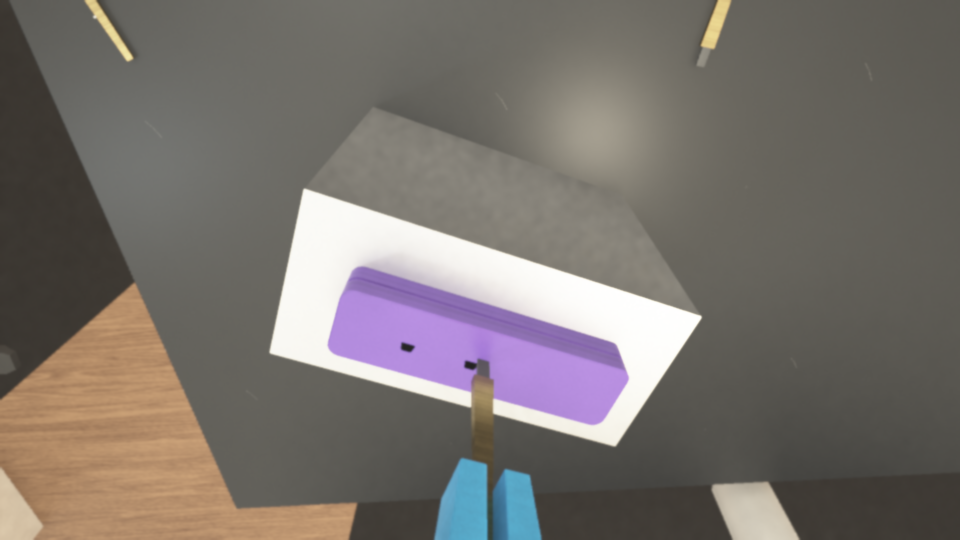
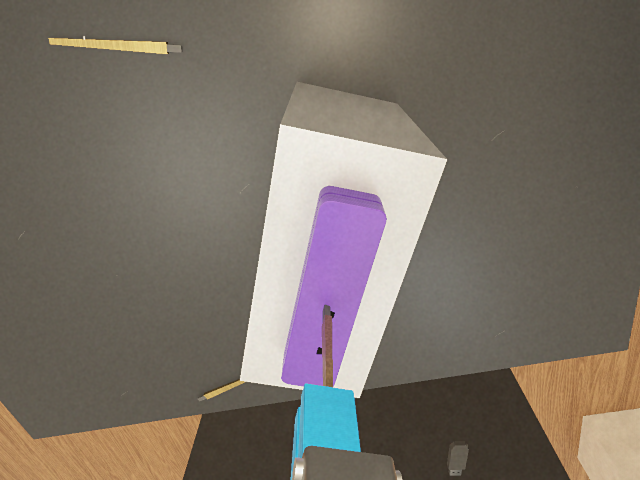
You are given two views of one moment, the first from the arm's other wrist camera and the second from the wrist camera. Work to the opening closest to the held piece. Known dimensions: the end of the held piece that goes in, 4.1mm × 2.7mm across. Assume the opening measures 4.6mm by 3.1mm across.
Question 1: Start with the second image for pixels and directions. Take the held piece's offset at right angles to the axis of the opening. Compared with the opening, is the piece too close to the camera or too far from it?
Too close

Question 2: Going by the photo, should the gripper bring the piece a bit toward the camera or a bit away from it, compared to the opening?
A bit away from the camera, 3.6 mm.

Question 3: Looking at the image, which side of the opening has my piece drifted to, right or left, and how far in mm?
Left, 1.6 mm

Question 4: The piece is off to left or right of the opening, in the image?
Left

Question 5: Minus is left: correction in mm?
1.6 mm
